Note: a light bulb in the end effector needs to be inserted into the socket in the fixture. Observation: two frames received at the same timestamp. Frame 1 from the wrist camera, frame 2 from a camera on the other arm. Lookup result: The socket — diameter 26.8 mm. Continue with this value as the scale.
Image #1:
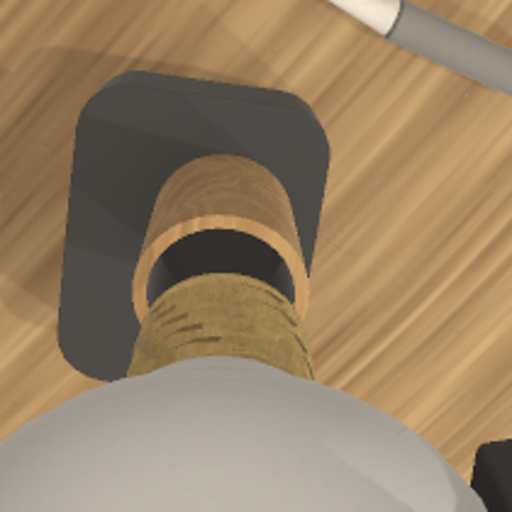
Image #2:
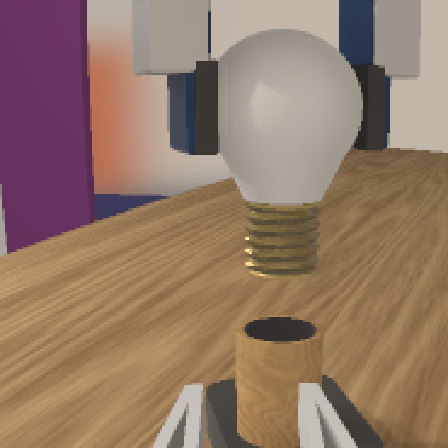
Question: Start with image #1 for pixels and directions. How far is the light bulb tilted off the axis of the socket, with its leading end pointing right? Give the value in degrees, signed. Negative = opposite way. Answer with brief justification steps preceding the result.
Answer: Leading end at [222, 342]
30 mm back along its center line: [219, 461]
If it were straight, that would be at [219, 461]
The difference has a component of 0.0 px left
At about 8.62 px/mm, that's 0.0 / 8.62 = 0.0 mm
Its back end leans asin(0.0 / 30) = 0° that way
Final answer: 0

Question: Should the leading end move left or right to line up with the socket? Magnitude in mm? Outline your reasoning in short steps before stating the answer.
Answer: Leading end at [222, 342], socket at [220, 295]
Gap along the axis ≈ 22.1 mm
Pushed straight in, it lands at [223, 283]
Its miss has a component of 2.9 px right
Scale that way ≈ 5.6 px/mm
Offset = 2.9 / 5.6 = 0.5 mm
Final answer: 0.5 mm left

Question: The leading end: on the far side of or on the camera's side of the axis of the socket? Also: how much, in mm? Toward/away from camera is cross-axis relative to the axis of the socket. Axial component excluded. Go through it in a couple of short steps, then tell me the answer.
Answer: Image #1: leading end at [222, 342], socket at [220, 295]
Image #2: leading end at [282, 272], socket at [280, 329]
Let g be the gap along the axis, d the offset away from image #1's camera, and s the offset to the right in image #1
s ≈ 0.5 mm
In image #1 it looks 7.4 mm out along the axis: 0.44 g + 0.9 d = 7.4
In image #2 it looks 19.9 mm out along the axis: 0.94 g + 0.32 d - 0.13 s = 19.9
Solving: g = 22.1 mm, d = -2.6 mm
Final answer: 2.6 mm to the camera's side

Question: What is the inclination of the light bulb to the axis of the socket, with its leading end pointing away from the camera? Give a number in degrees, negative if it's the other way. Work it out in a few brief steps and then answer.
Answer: If it were straight, the light bulb would be seen about 30° from end-on
It's seen about 30° from end-on
Its back end leans 30 - 30 = 0°
Final answer: 0
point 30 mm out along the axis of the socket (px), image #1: [217, 383]
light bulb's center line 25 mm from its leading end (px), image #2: [282, 201]
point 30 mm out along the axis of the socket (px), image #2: [281, 248]
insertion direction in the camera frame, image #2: [0.01, 0.90, 0.43]
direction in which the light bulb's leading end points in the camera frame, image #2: [0.01, 0.90, 0.43]
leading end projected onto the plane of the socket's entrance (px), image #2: [281, 331]

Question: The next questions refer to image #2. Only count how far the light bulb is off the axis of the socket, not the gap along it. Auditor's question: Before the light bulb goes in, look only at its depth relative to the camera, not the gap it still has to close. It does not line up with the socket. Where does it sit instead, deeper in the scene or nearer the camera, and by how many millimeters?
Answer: Nearer the camera, 2.5 mm

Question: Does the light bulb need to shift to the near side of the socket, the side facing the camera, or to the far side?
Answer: far

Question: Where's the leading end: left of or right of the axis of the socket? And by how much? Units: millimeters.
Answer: 0.5 mm right
